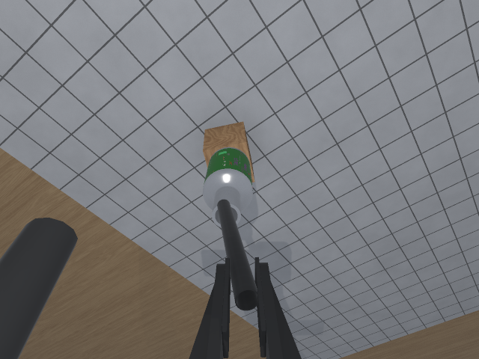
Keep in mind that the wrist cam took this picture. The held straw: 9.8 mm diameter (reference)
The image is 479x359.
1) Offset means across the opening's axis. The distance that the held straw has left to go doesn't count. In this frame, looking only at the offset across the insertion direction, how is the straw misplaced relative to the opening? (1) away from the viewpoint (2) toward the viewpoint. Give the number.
2
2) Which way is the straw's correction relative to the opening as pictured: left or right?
Right
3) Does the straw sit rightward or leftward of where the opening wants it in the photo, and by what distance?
Leftward, 2.7 mm
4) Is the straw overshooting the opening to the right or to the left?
left
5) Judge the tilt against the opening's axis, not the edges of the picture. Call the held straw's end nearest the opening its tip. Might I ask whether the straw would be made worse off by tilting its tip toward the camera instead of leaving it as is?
No
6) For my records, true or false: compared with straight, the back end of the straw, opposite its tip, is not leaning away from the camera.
True
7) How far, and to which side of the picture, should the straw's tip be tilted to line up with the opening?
6° to the right
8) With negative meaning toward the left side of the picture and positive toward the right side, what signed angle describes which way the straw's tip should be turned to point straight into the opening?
+6°
